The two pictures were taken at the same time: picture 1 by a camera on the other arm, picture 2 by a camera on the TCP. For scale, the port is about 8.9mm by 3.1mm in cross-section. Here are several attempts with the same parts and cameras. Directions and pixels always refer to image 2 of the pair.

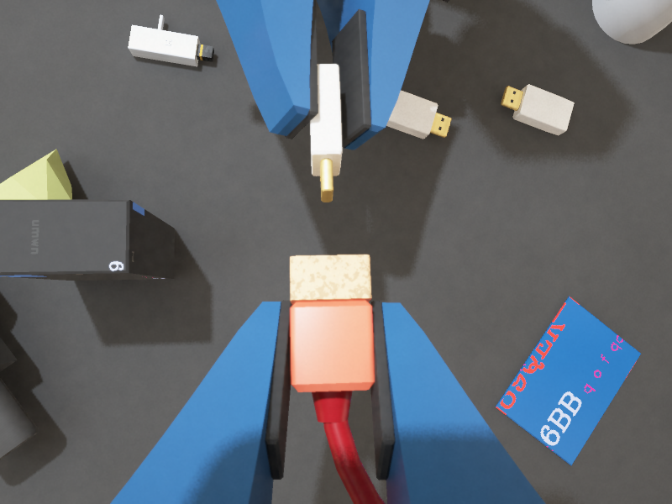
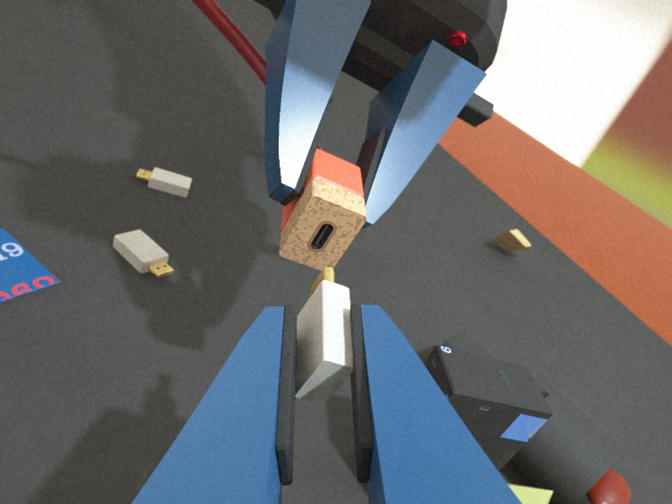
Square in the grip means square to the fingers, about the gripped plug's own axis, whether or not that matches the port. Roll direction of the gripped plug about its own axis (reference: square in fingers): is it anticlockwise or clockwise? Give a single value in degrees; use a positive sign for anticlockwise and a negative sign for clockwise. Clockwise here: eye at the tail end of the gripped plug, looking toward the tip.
-27
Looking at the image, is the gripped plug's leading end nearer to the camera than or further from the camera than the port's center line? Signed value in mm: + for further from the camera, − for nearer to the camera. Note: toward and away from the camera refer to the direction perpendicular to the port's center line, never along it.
0
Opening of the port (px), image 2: (321, 236)

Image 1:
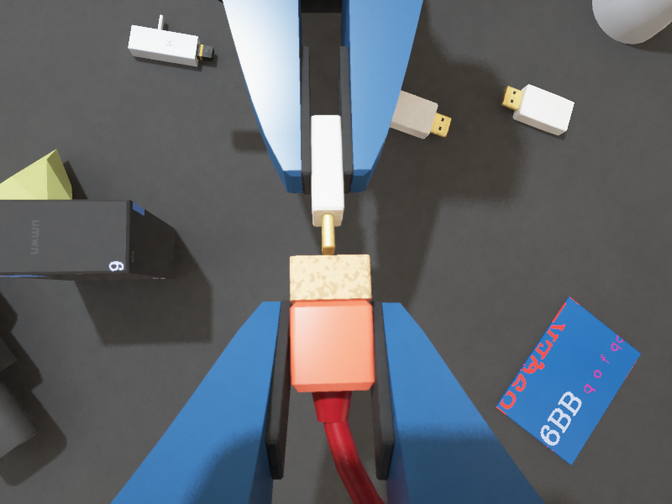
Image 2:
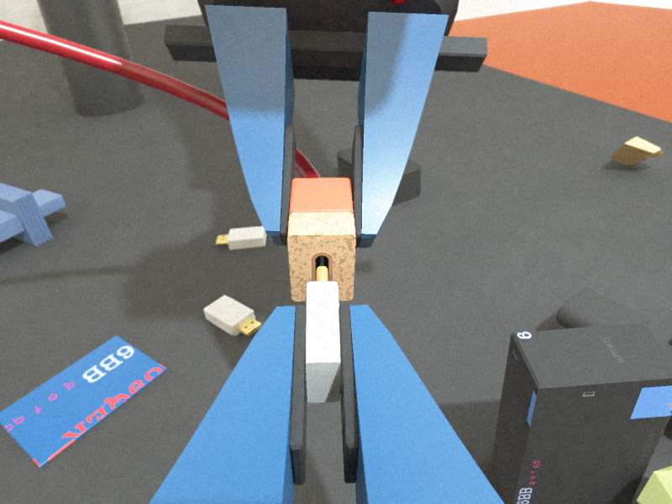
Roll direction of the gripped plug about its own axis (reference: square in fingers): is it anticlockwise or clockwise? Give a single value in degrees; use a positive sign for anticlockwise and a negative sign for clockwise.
0
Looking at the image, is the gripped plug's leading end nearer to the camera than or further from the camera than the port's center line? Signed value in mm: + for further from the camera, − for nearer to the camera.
0
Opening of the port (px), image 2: (322, 269)

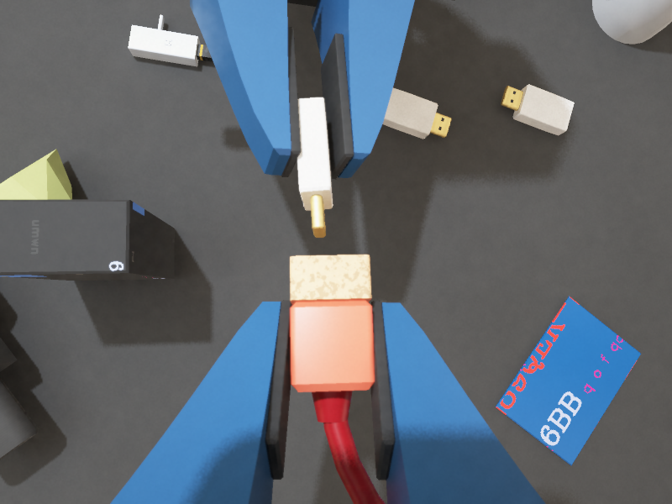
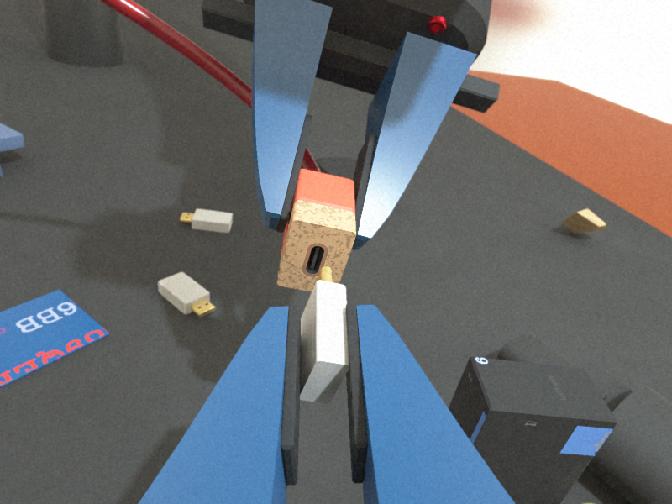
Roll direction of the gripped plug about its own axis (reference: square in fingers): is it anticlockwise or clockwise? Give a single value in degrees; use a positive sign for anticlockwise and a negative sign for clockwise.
-17
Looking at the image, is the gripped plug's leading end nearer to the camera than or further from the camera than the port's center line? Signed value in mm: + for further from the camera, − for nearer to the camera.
0
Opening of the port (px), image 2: (314, 260)

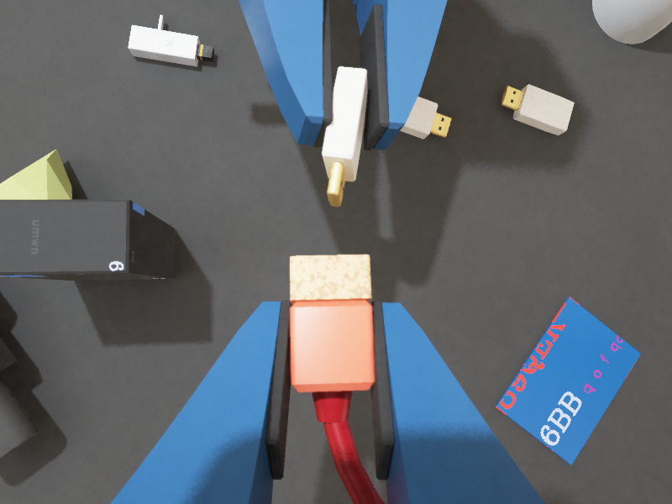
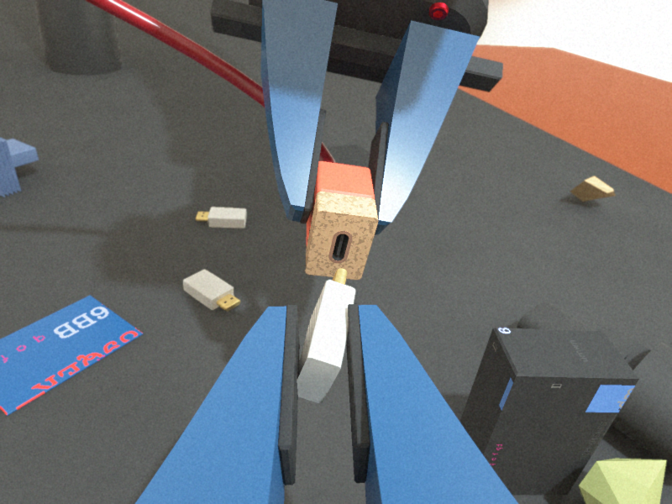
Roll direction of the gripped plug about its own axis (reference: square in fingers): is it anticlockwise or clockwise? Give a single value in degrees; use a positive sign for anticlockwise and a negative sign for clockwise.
-17
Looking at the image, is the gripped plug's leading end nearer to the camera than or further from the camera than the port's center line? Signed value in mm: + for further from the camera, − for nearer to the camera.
-2
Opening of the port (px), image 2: (340, 247)

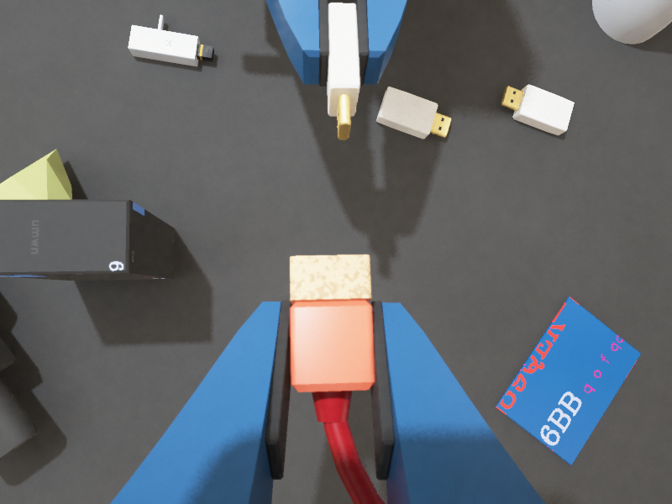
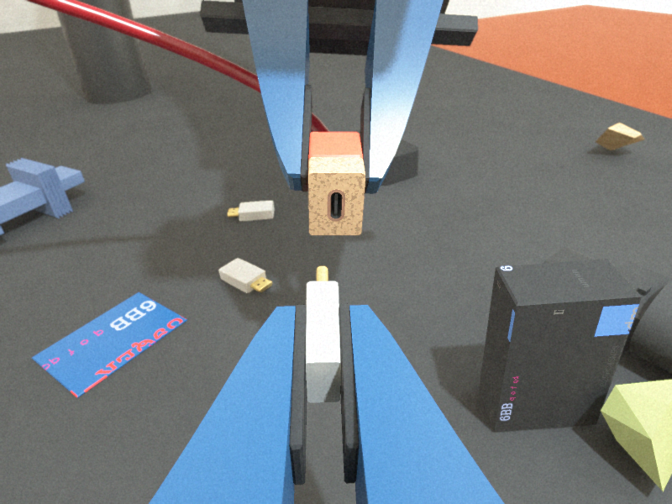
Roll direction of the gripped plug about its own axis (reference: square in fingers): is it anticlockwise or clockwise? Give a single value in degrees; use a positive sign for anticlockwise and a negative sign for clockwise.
0
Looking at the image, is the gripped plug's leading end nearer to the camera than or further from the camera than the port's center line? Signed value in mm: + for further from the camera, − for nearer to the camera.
-1
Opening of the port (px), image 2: (336, 205)

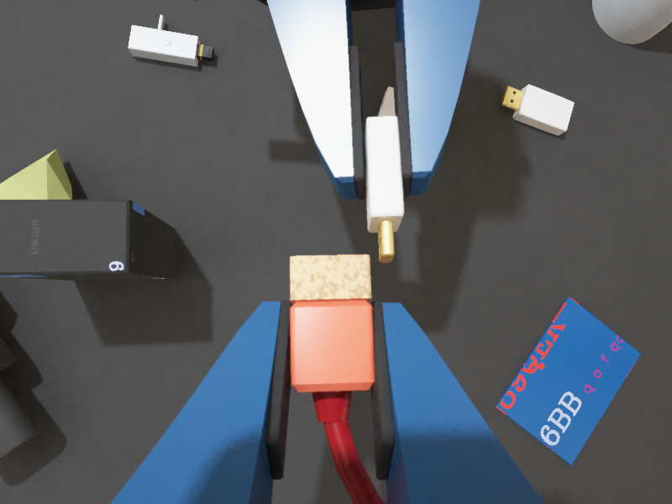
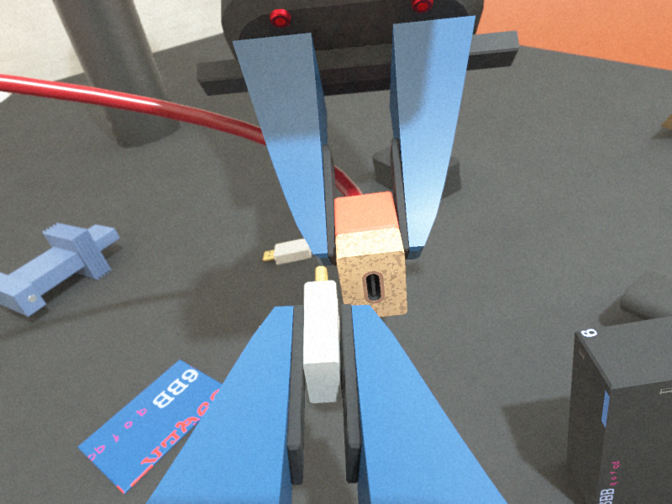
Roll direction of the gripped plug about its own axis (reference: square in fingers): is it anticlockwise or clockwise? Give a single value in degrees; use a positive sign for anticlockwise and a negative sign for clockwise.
4
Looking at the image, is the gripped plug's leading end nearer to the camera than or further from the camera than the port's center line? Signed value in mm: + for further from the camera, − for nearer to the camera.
-4
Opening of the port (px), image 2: (373, 287)
